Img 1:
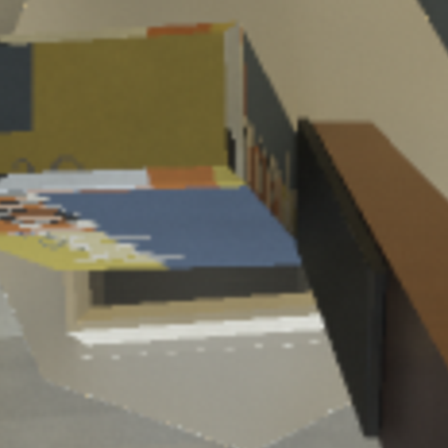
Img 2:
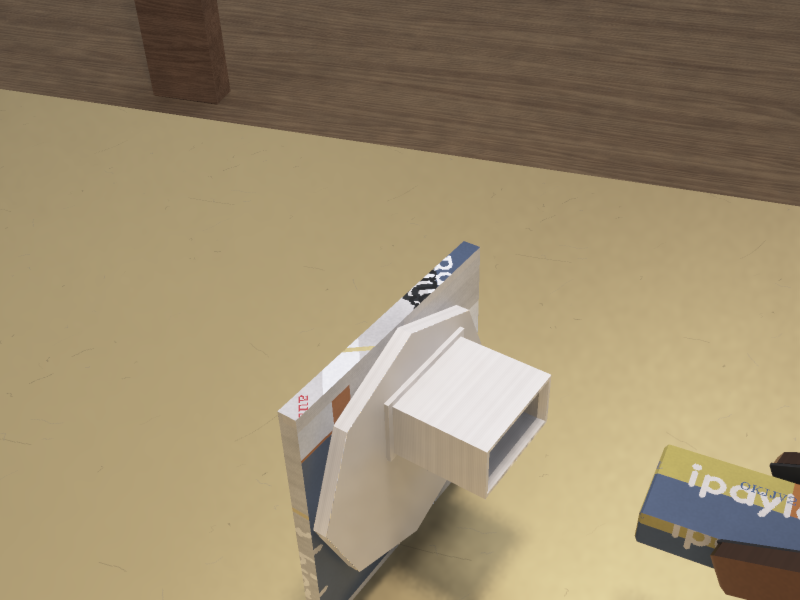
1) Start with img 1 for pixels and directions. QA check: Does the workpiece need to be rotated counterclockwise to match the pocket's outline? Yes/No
Yes

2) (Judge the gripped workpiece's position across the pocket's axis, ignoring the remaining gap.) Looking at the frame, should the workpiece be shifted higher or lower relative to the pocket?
Higher

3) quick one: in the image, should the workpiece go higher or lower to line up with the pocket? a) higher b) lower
a

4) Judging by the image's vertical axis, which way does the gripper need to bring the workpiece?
Up

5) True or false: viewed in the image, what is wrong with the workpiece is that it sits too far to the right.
False

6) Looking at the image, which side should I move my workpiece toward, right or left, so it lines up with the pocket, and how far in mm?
Right, 0.9 mm

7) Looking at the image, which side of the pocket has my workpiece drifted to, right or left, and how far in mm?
Left, 0.9 mm

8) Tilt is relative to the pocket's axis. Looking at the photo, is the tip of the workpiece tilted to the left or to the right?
To the right.

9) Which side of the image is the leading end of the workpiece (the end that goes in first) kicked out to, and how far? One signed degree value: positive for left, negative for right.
-9°

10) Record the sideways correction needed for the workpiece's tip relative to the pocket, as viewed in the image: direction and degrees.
Left, 9°
